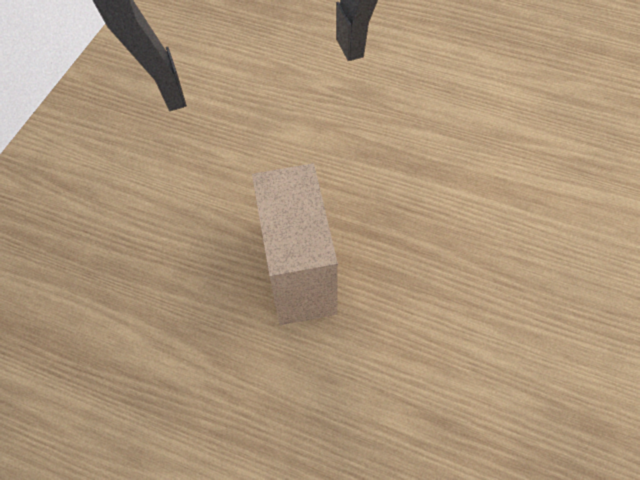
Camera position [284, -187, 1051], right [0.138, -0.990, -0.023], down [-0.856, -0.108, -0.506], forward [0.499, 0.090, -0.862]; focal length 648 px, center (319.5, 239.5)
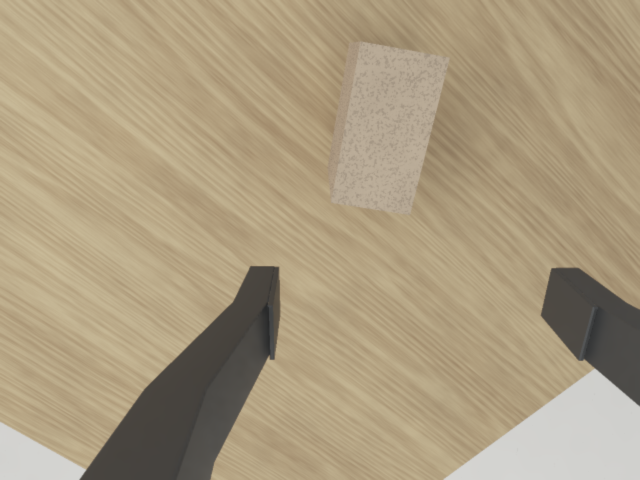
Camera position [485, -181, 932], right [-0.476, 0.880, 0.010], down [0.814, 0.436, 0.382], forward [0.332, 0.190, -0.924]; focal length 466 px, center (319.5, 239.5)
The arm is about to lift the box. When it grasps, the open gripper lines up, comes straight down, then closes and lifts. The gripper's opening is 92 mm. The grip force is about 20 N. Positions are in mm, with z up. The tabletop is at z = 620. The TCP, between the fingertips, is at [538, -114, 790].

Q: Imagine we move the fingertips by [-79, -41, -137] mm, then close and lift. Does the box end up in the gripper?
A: No

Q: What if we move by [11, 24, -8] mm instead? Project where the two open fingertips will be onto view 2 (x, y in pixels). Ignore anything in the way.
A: [324, 329] and [567, 330]

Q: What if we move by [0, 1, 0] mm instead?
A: [281, 291] and [546, 292]

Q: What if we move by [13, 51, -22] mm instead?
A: [379, 341] and [597, 342]
